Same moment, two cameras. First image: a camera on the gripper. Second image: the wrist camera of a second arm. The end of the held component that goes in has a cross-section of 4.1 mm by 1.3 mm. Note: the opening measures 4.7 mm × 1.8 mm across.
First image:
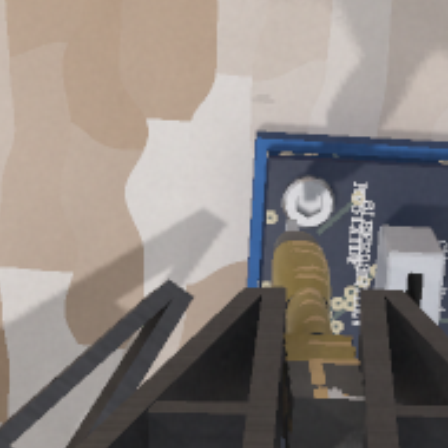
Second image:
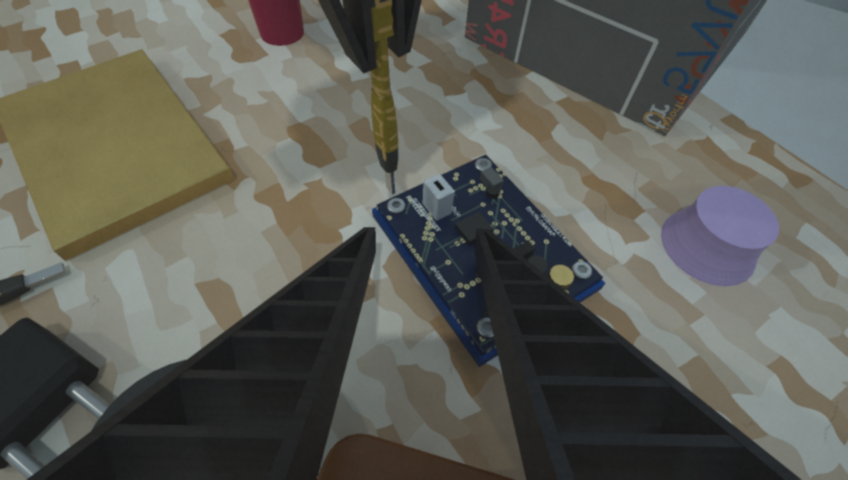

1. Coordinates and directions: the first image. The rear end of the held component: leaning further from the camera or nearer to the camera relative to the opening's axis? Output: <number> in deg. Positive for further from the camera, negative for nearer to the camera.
-3

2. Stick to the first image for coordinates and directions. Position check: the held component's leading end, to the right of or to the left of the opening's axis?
Left

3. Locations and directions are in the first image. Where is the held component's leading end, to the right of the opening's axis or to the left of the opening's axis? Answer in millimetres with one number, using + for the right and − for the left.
-12.5

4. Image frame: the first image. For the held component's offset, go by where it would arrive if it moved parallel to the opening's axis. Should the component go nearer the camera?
No

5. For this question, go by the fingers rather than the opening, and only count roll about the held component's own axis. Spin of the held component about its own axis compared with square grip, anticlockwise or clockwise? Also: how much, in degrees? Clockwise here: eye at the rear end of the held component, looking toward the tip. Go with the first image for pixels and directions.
2 degrees clockwise
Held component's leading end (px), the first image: (290, 235)
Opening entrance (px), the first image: (414, 291)
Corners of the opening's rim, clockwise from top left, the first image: (408, 273), (423, 274), (419, 310), (405, 309)
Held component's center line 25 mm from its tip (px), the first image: (299, 285)
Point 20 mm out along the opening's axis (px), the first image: (434, 345)
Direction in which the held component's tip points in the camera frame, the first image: [-0.05, -0.26, 0.96]
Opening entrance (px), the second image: (438, 185)
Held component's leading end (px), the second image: (390, 190)
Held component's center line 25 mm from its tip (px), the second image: (385, 133)
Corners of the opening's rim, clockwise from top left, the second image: (433, 182), (437, 180), (444, 188), (440, 191)
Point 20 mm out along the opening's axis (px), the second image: (442, 143)
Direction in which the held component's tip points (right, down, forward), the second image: [0.01, 0.60, 0.80]
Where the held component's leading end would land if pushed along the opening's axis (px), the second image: (390, 191)
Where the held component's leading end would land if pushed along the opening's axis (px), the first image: (290, 235)

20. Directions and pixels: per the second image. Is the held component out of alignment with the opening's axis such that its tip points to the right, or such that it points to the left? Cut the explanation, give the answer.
Right

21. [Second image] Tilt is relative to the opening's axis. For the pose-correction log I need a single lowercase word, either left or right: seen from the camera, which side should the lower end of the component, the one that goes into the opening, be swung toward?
left
